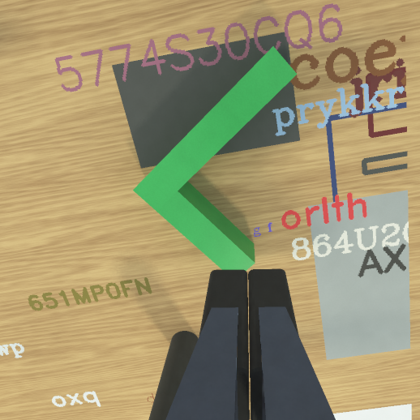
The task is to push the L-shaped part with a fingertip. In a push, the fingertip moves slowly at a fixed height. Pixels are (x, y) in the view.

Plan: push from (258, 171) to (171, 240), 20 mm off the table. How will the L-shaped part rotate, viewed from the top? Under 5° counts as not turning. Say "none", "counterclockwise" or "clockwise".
clockwise

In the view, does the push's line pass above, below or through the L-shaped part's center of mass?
Below it

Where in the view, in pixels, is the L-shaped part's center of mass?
(211, 170)
